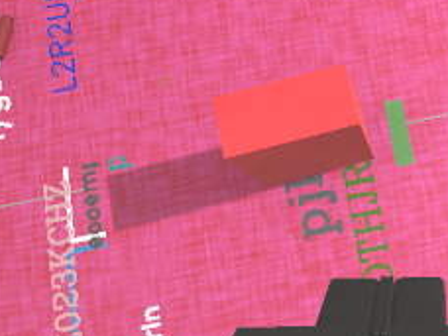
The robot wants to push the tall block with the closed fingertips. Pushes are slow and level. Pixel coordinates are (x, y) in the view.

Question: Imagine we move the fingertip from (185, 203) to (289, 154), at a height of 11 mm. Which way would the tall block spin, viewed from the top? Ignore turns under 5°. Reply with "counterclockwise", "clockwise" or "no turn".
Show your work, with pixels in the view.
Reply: In the view, it goes mostly right.
The center of mass is at (301, 131). Projected to the push's height, it's at (311, 143).
The push's line passes through the center of mass.
Pushing right, through the center of mass, slides it with almost no turn.
Answer: no turn
